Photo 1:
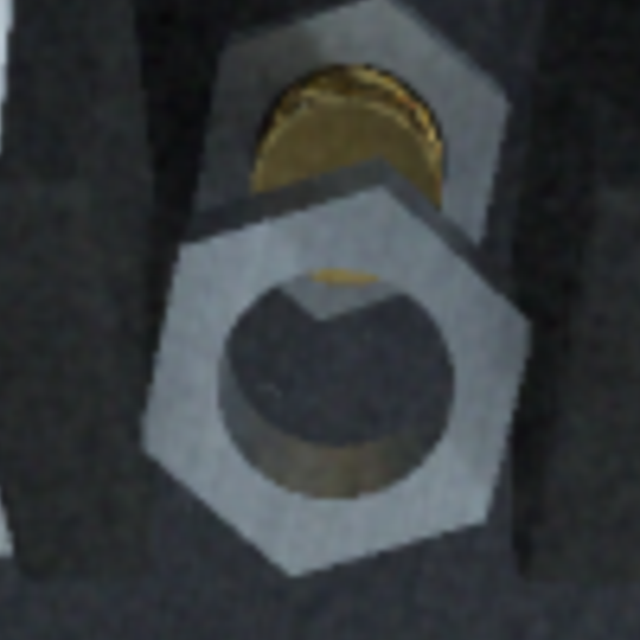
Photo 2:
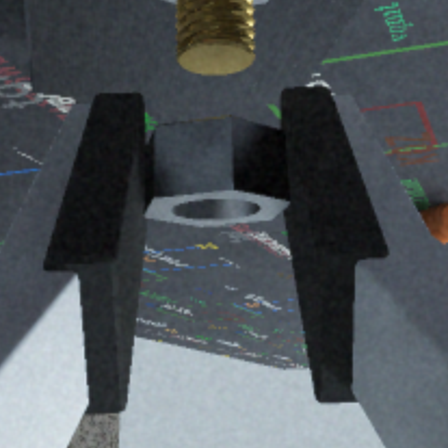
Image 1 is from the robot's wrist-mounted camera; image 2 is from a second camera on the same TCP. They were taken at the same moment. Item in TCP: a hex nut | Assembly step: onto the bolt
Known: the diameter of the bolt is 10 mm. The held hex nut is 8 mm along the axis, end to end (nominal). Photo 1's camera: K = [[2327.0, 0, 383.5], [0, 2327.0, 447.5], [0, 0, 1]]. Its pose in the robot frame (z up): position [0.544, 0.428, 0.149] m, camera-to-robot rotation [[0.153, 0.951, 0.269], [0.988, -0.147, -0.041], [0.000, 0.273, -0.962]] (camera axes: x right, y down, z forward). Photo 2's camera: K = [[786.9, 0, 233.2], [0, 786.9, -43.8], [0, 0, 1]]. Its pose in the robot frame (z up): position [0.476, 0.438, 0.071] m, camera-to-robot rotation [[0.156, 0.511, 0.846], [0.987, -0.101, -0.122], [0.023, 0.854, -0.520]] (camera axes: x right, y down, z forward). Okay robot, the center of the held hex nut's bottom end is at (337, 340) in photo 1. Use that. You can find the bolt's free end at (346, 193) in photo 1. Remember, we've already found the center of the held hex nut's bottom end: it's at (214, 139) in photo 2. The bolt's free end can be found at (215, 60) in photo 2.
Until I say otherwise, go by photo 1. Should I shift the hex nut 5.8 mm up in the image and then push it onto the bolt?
Yes. It's already straight, so go ahead.
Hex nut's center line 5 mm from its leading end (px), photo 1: (336, 366)
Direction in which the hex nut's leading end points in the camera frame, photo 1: [-0.01, -0.28, 0.96]
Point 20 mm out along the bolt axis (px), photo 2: (217, 230)
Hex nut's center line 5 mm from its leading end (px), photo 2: (215, 180)
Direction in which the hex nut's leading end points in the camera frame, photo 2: [-0.03, -0.86, 0.51]
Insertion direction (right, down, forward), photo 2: [-0.02, -0.85, 0.52]
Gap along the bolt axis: 7.9 mm
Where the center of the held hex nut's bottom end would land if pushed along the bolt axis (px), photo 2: (214, 79)
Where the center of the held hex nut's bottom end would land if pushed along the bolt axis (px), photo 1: (340, 305)
